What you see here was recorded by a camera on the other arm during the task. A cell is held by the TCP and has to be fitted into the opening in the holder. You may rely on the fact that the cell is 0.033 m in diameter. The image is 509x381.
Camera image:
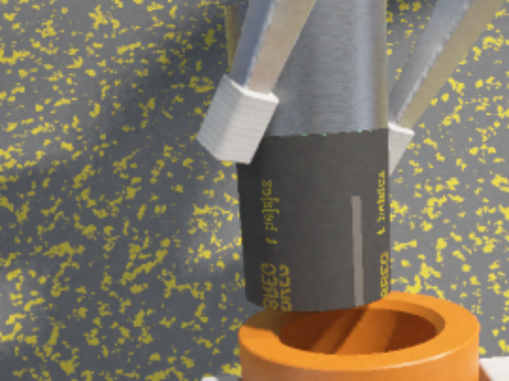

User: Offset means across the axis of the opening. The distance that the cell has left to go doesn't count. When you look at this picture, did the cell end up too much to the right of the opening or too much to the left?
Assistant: left
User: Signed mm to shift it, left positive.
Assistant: -8 mm
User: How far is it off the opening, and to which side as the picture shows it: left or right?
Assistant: 8 mm to the left
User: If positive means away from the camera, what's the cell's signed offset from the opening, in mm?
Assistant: +10 mm
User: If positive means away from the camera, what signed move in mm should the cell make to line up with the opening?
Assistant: -10 mm
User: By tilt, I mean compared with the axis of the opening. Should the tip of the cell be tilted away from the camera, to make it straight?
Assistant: Yes
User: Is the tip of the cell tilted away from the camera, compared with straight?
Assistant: No
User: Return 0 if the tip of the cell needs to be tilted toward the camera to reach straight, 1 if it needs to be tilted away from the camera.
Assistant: 1
